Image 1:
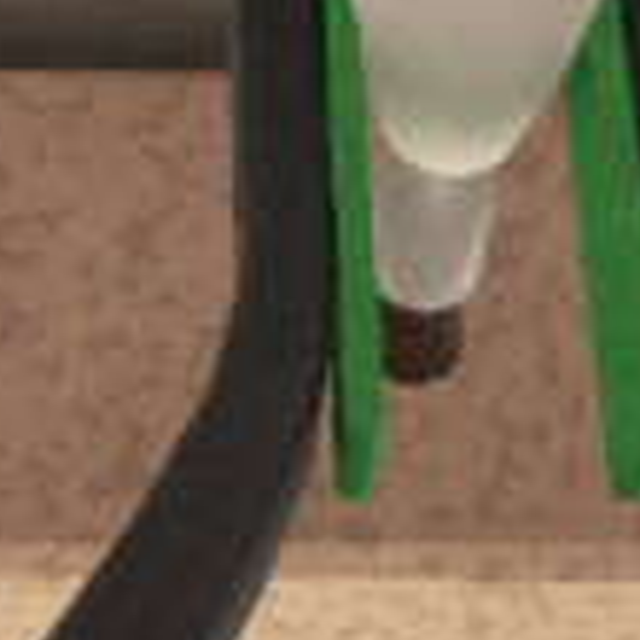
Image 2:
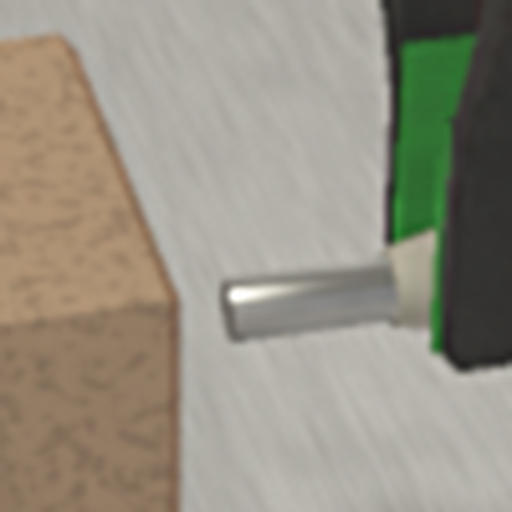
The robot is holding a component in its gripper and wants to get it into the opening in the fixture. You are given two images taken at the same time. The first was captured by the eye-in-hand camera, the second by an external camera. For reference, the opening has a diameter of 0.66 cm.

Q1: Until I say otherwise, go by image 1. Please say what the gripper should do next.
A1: It's lined up and straight, so push it straight in.
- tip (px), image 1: (421, 263)
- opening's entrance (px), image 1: (408, 331)
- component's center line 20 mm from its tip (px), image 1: (458, 63)
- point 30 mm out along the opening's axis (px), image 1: (462, 40)
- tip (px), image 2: (227, 310)
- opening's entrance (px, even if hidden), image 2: (141, 322)
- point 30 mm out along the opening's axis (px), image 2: (455, 280)
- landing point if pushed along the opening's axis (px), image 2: (141, 321)
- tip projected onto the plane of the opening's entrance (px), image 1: (408, 332)
